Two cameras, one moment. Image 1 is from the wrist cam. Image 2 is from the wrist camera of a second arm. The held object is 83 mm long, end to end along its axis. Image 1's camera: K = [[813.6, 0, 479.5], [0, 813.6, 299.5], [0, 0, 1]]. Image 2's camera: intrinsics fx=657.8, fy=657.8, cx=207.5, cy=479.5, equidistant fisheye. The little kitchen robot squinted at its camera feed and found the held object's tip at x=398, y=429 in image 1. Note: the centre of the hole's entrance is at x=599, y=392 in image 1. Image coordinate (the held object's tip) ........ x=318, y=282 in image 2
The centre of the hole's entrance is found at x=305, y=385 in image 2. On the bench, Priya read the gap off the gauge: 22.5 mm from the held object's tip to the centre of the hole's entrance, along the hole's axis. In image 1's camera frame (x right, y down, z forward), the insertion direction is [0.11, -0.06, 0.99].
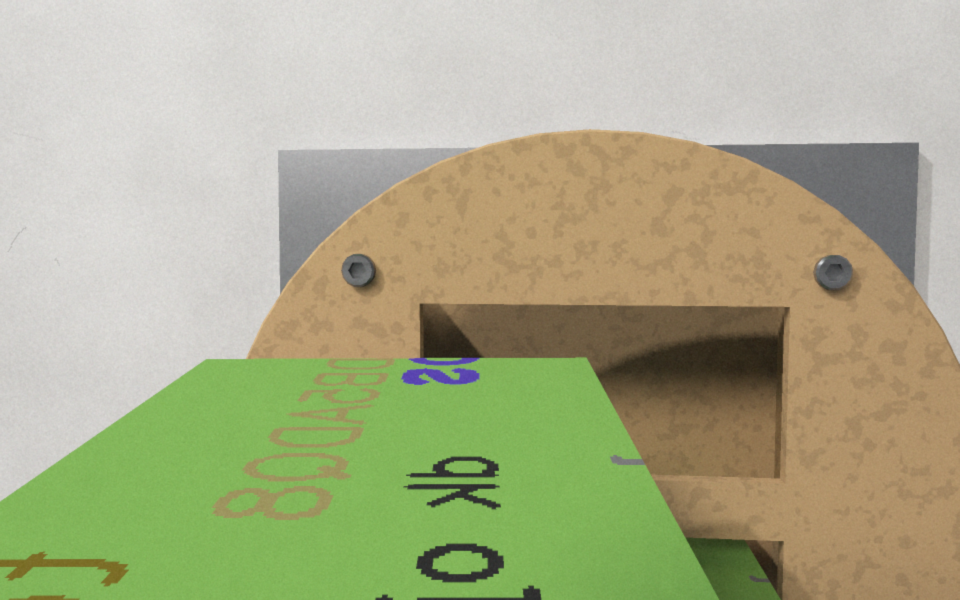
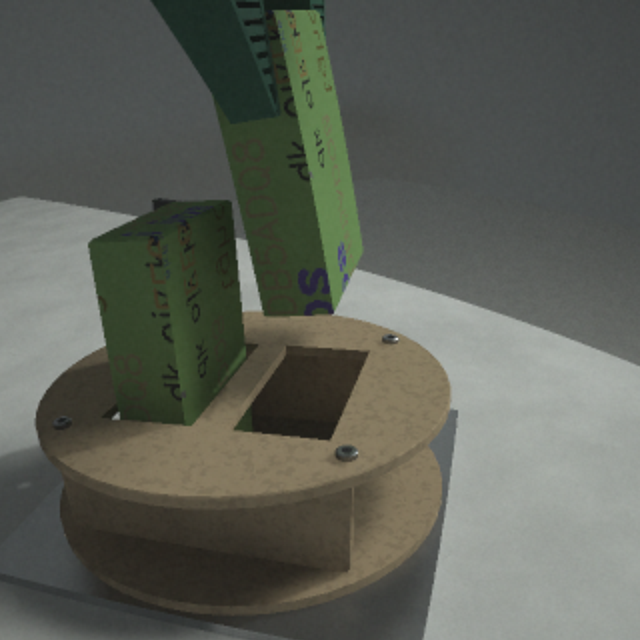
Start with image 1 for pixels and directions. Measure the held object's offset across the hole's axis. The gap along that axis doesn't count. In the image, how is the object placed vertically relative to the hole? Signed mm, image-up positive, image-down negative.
-1.7 mm
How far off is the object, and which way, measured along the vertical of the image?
1.7 mm toward the bottom
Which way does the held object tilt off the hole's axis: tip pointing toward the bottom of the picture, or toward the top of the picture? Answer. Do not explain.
Up
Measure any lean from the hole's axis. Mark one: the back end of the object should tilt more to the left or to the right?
left
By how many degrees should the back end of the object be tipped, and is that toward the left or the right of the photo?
6.0°, toward the left.
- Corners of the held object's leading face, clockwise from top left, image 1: x=215, y=364, x=578, y=362, x=576, y=494, x=223, y=495
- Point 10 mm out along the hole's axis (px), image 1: x=601, y=404
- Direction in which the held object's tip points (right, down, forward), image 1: [0.00, -0.16, 0.99]
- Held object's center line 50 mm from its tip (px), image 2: x=288, y=126
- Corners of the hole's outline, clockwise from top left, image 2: x=286, y=345, x=369, y=351, x=330, y=440, x=224, y=429
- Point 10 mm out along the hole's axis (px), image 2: x=303, y=353
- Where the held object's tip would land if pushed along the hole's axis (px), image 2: x=321, y=349
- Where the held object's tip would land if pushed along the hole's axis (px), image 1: x=426, y=399
